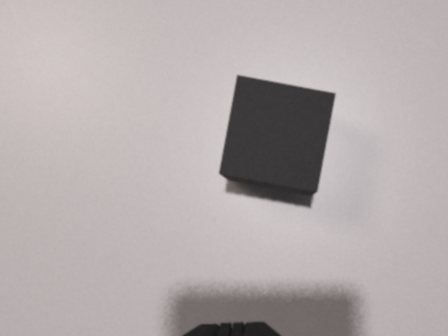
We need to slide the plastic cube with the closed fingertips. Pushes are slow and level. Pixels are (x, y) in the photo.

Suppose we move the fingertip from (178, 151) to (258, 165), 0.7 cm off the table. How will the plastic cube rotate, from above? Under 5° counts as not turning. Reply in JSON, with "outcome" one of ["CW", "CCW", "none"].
{"outcome": "CCW"}

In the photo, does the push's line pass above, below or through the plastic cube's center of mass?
Below it

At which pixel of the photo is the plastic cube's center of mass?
(277, 140)

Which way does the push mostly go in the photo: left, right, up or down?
right
